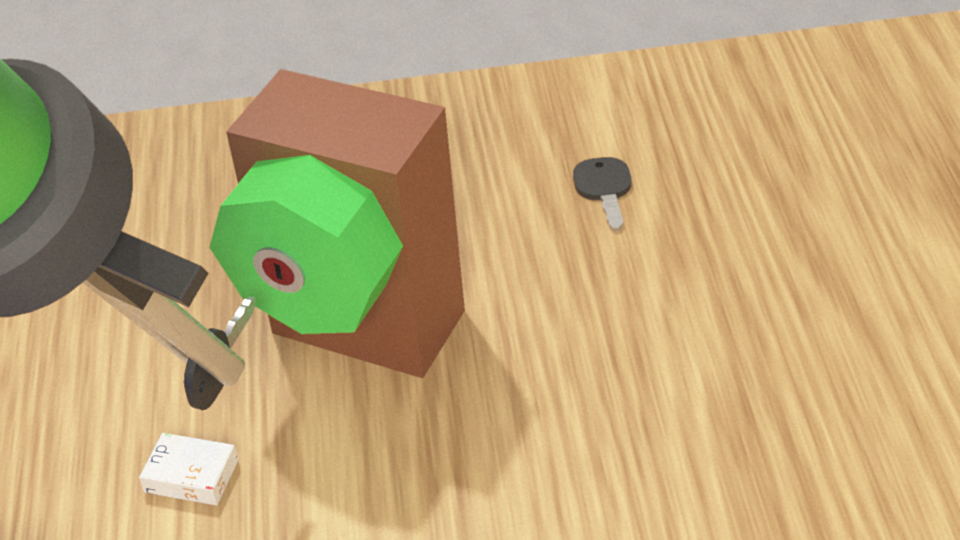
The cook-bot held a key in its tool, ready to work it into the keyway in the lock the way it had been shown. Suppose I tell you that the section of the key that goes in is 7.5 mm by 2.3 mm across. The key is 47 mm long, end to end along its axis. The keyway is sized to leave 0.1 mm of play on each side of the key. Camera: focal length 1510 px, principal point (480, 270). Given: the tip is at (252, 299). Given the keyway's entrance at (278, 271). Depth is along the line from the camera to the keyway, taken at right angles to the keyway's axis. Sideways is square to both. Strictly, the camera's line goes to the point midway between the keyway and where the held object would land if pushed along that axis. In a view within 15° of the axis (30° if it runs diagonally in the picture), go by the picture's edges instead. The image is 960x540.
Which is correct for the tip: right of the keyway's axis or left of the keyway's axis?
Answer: left
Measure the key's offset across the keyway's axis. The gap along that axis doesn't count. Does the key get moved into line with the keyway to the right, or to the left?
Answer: right
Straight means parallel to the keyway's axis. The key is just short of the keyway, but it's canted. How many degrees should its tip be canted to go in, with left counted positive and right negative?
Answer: -4°
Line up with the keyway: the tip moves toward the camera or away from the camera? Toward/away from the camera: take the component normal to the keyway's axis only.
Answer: away
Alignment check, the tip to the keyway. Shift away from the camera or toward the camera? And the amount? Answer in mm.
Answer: away, 2.4 mm
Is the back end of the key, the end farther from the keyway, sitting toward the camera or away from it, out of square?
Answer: Toward the camera
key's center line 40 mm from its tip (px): (200, 380)
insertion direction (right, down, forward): [0.41, -0.65, 0.64]
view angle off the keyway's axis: 55 deg
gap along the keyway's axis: 18.0 mm
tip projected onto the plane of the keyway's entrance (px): (277, 266)
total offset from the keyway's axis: 2.8 mm
